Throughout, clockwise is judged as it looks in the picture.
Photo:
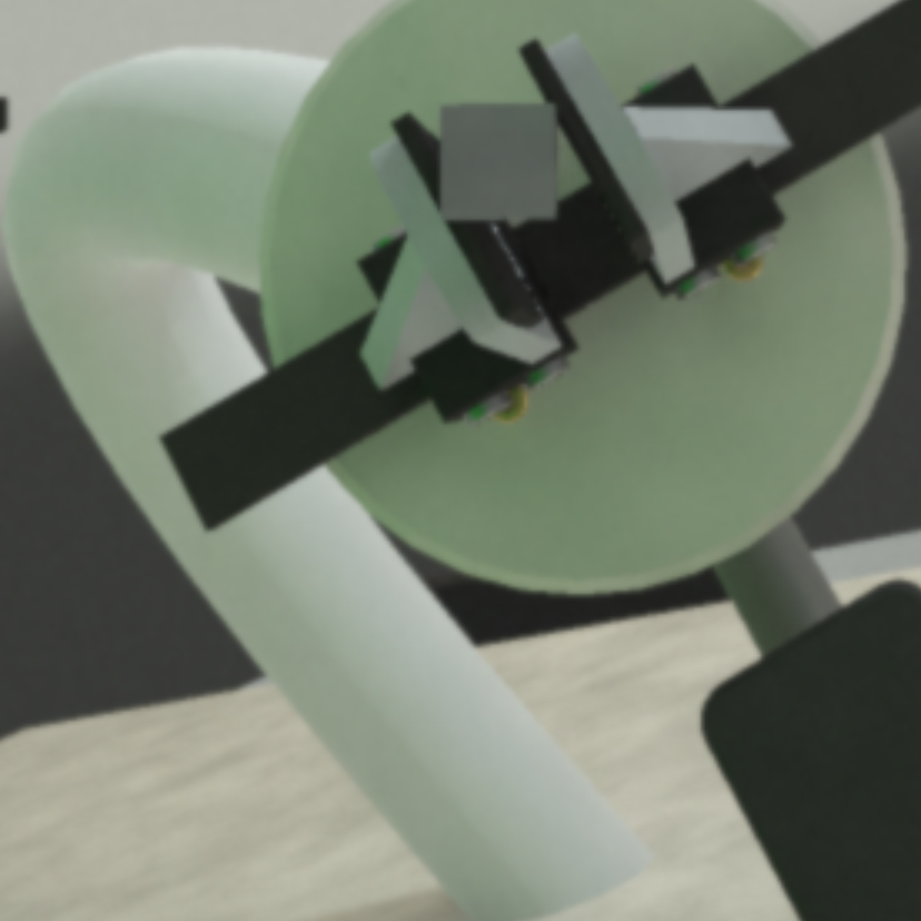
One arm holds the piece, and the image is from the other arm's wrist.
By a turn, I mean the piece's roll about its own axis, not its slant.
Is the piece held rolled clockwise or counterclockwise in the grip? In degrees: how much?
clockwise, 29°
